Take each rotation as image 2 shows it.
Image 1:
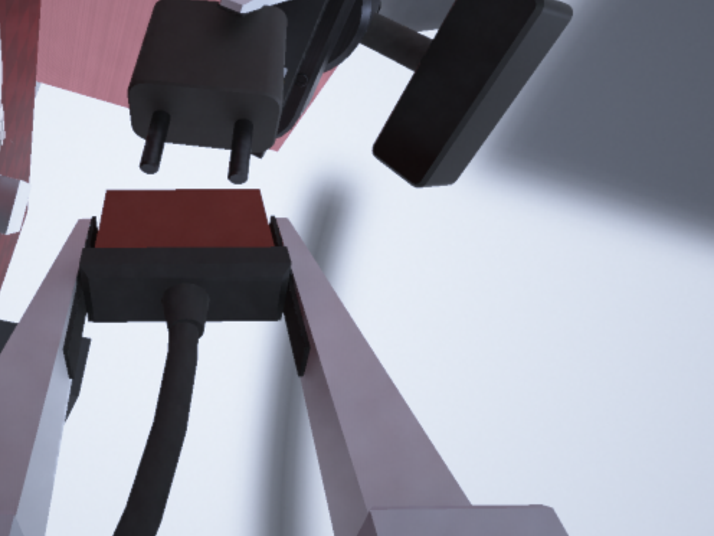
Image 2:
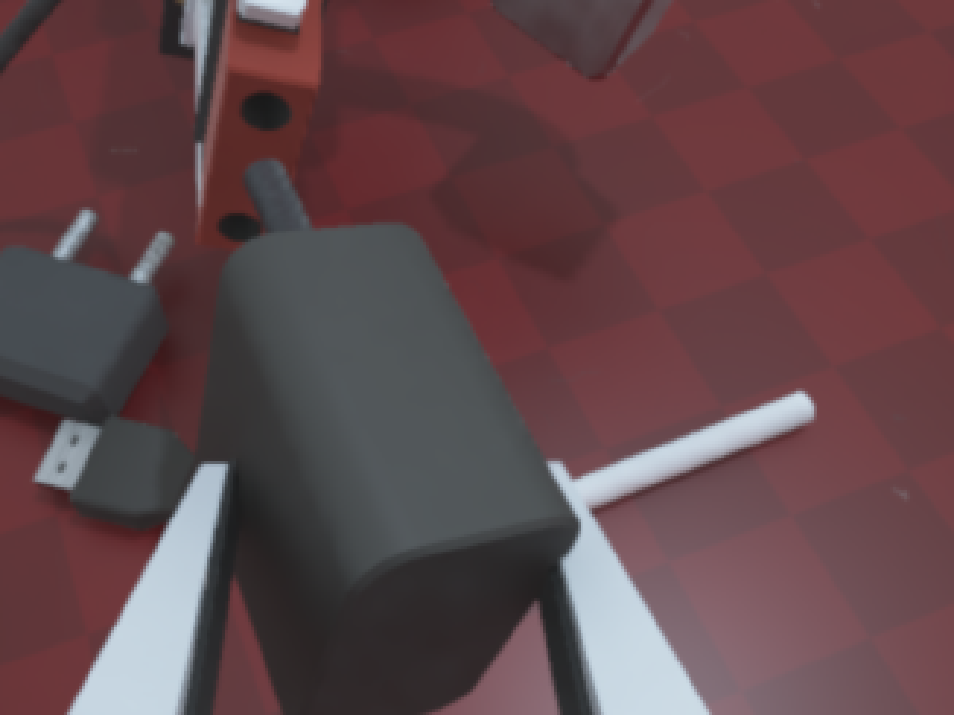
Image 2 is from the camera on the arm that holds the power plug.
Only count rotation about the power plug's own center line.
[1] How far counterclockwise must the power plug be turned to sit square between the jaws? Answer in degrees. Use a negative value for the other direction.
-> +13
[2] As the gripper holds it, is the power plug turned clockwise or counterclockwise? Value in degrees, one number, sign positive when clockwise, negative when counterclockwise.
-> +13
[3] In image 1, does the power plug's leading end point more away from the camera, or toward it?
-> Toward
